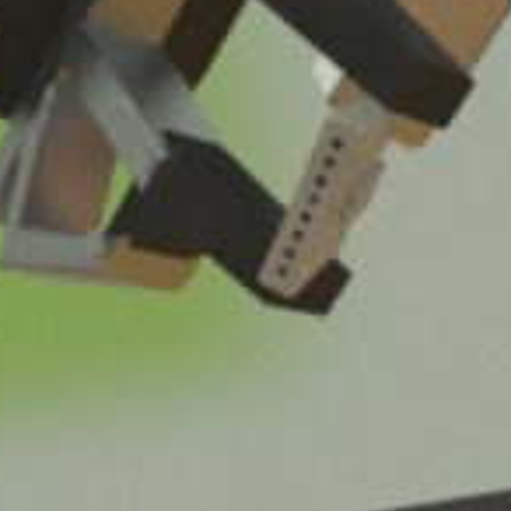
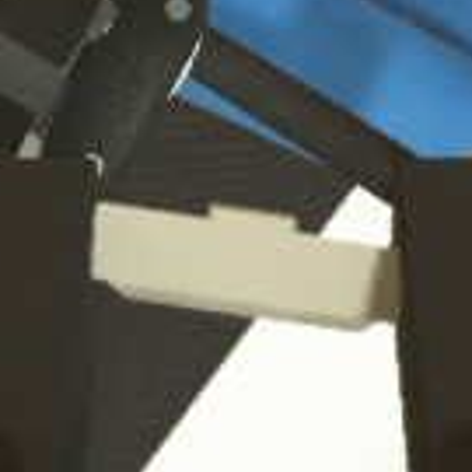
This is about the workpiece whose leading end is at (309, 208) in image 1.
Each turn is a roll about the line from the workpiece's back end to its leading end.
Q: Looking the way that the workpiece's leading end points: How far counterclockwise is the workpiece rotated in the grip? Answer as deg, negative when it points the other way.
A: -8
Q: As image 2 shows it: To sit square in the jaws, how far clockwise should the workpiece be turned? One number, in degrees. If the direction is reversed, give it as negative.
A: -8
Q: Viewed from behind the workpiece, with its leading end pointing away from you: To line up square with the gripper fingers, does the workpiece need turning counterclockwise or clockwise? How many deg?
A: counterclockwise, 8 deg
